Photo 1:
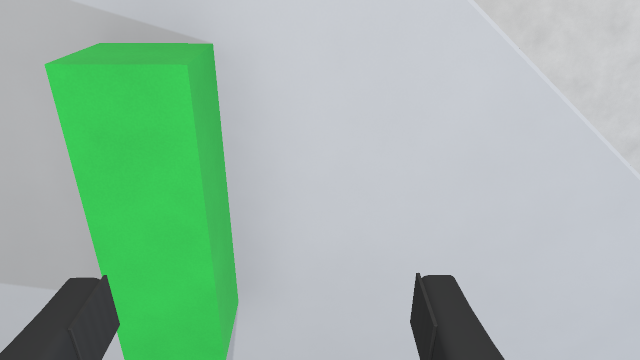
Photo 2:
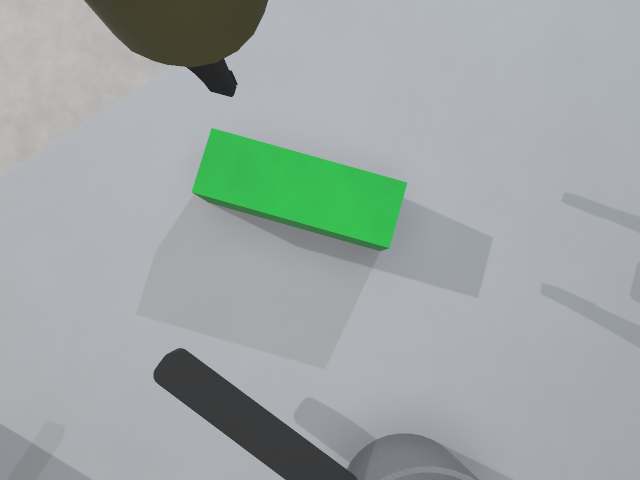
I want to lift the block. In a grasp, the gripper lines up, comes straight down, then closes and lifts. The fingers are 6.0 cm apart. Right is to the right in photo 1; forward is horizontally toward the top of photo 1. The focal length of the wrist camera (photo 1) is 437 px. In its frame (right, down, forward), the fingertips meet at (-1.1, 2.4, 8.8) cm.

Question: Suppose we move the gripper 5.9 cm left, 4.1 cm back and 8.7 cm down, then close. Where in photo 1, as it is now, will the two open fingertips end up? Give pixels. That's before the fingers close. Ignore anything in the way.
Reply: (78, 233) and (222, 232)

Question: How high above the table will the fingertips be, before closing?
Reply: 3.8 cm

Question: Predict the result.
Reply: It's held firmly, and lifts cleanly.

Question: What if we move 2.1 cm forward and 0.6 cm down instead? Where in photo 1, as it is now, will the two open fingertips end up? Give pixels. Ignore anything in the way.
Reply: (104, 193) and (416, 191)
